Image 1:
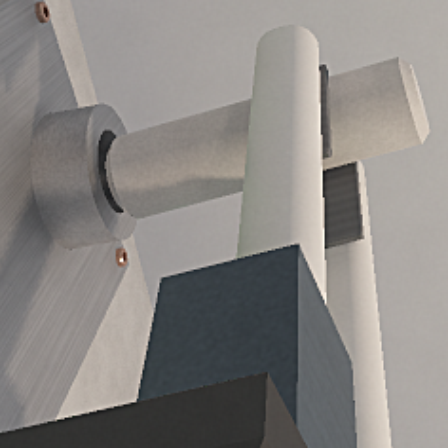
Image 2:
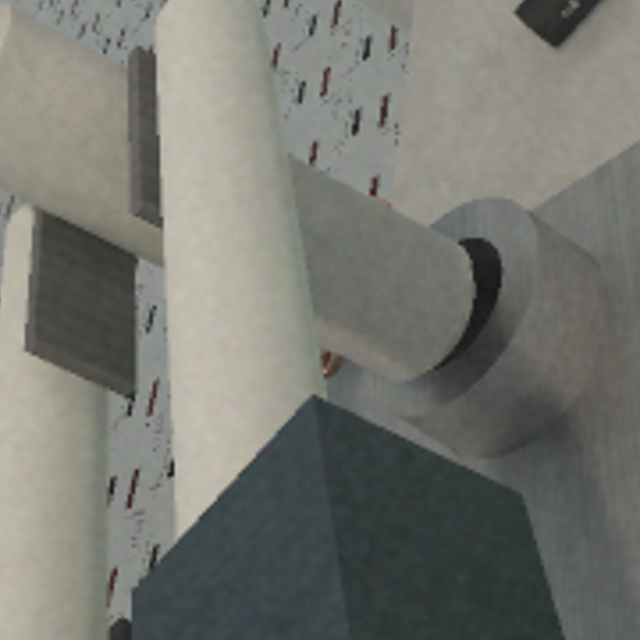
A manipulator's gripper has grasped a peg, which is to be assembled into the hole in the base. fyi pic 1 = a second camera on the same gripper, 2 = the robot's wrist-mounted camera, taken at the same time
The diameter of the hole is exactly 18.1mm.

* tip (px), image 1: (121, 179)
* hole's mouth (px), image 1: (114, 171)
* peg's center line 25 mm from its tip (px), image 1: (233, 148)
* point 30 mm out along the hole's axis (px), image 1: (250, 146)
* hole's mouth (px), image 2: (446, 303)
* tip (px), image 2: (435, 317)
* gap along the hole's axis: 2 mm
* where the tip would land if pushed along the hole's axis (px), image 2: (450, 327)
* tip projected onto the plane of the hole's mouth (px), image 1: (110, 181)

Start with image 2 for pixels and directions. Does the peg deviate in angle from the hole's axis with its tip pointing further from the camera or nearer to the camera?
nearer

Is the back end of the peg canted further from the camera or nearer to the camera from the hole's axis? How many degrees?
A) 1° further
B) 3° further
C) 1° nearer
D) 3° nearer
B

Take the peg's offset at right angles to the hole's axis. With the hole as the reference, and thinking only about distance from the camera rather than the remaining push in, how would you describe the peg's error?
Closer to the camera than the target

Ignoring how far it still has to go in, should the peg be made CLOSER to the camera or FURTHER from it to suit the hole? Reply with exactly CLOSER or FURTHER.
FURTHER

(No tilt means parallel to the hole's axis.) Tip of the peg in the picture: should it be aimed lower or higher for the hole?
lower

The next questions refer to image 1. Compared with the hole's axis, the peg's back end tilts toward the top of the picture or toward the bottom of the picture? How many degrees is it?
5° up

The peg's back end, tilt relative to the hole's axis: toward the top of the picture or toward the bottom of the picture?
up
